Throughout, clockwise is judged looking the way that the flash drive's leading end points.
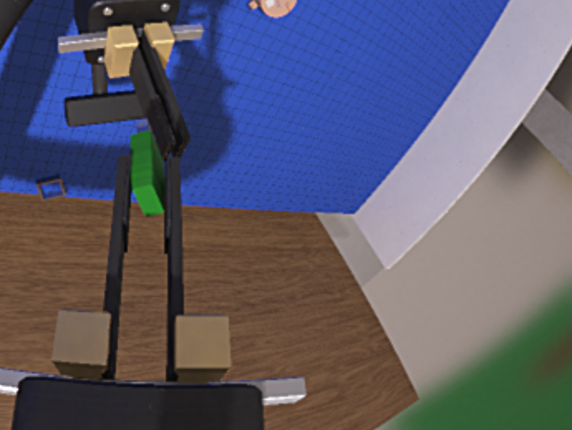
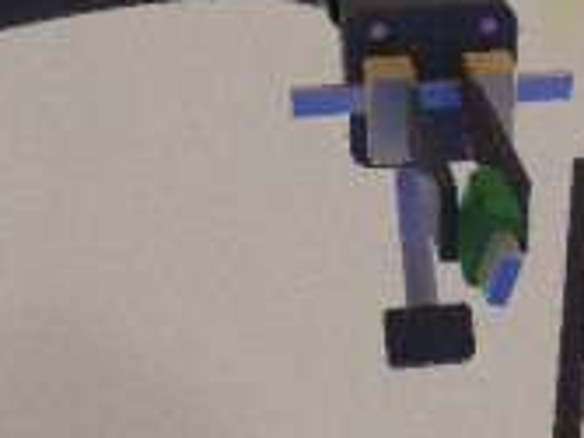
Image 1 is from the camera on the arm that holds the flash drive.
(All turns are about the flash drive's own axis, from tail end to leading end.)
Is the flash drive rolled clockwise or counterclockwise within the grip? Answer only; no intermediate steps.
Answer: Counterclockwise
